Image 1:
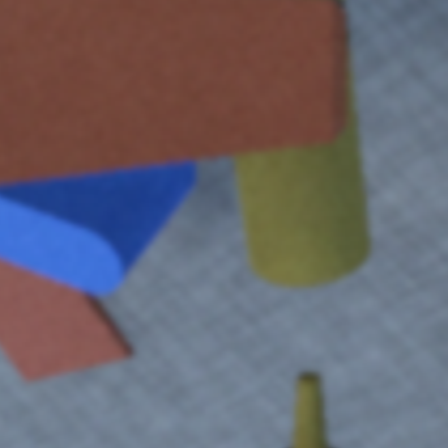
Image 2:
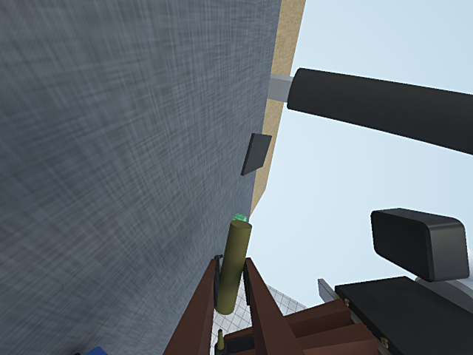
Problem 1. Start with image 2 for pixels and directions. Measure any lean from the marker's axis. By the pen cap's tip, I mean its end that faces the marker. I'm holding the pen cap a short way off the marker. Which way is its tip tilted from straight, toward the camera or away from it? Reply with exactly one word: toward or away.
away

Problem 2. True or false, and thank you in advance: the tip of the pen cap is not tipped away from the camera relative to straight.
False

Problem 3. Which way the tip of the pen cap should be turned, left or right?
It should be turned to the right.

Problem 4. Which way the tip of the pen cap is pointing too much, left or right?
It points too much to the left.

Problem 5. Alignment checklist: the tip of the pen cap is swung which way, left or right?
left

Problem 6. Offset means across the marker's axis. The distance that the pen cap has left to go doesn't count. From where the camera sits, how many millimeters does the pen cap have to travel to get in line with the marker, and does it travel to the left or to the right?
3 mm, to the left
